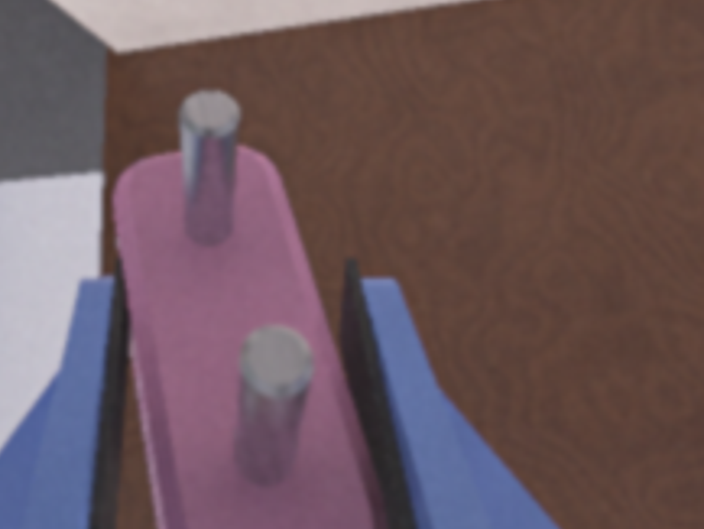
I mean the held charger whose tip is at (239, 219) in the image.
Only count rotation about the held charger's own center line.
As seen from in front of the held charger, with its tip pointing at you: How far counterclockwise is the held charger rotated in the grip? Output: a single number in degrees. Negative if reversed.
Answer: 11

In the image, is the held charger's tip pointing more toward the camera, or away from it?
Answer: Toward

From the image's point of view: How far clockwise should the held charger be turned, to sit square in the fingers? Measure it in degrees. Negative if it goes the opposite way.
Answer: 11

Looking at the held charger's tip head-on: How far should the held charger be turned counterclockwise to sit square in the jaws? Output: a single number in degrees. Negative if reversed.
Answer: -11

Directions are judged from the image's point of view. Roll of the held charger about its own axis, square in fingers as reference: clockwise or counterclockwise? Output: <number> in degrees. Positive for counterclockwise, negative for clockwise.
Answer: 11
